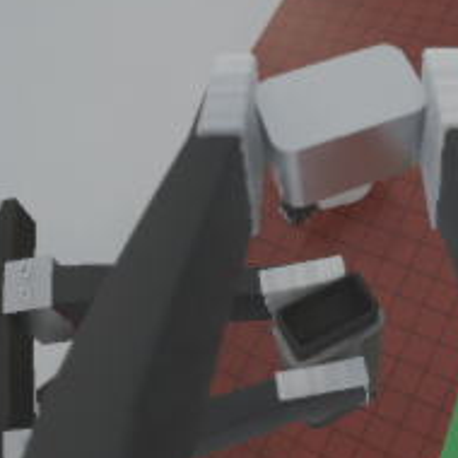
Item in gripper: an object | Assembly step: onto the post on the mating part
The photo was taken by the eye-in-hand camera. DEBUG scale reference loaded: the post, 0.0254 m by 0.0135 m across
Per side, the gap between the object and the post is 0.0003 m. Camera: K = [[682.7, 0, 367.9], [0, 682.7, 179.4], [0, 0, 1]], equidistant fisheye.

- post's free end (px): (326, 310)
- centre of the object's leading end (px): (342, 154)
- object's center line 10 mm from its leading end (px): (341, 124)
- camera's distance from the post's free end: 17.9 cm
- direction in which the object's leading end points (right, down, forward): [-0.01, 0.54, 0.84]
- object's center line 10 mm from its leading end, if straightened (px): (341, 124)
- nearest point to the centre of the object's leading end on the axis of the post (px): (317, 203)
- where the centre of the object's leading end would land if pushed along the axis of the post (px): (344, 270)

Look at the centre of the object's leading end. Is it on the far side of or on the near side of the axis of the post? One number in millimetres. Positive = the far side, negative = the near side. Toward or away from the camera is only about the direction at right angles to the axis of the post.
11.2

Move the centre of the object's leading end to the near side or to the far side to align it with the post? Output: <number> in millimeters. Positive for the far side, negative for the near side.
-11.2

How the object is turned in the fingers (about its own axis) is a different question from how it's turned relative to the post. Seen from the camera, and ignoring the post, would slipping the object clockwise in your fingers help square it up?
Yes

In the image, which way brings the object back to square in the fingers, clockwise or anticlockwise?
clockwise

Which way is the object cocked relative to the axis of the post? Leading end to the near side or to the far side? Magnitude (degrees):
0°

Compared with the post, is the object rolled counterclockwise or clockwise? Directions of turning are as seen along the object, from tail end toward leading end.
clockwise

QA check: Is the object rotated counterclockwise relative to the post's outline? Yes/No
No

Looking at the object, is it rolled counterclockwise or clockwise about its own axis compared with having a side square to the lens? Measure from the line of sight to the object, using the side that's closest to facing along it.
counterclockwise
